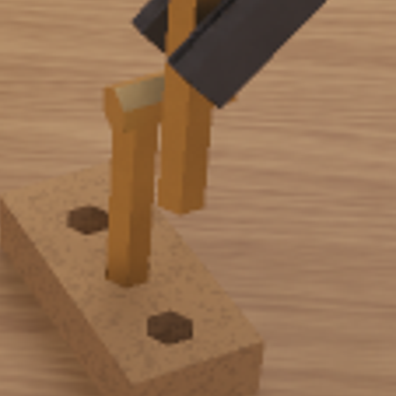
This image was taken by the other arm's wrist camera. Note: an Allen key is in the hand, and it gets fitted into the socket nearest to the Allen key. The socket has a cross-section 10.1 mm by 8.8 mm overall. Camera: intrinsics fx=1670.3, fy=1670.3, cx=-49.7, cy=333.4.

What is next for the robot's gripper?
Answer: It's lined up and straight, so guide it straight in.
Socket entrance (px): (169, 327)
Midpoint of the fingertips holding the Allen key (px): (175, 65)
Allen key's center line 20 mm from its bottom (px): (187, 111)
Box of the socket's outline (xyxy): [146, 311, 192, 345]
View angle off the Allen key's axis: 51°
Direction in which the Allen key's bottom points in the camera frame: [0.04, 0.72, 0.69]
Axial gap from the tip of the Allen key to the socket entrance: 32 mm
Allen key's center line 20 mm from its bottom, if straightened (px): (188, 111)
